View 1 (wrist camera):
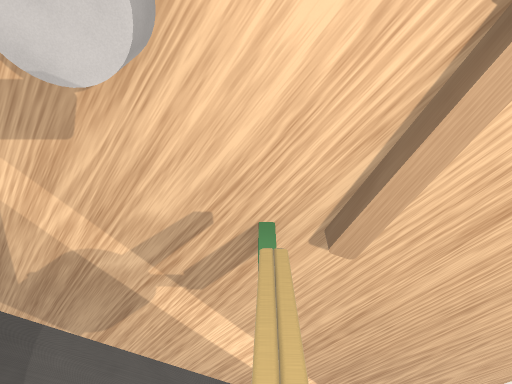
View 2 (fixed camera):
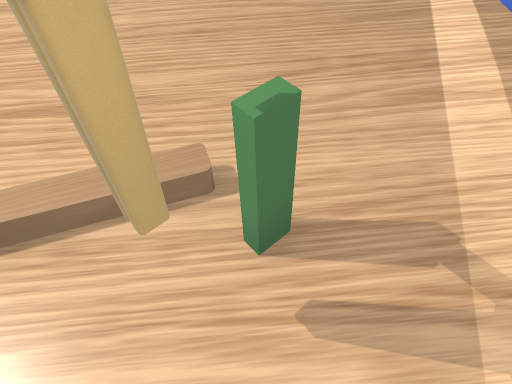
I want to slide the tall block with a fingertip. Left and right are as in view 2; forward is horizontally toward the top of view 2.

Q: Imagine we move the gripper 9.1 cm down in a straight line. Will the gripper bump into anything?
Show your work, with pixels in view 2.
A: Path of the gripper's tip: [147, 217] to [188, 315]
Height above the table: 7.3 cm to -1.8 cm
After 7.3 cm, a finger hits the table at [174, 306].
Answer: Yes
